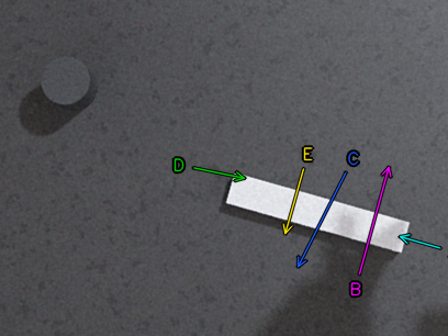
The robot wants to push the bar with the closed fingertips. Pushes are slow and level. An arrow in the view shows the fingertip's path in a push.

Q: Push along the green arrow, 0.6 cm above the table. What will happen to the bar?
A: It slides along with almost no turn.
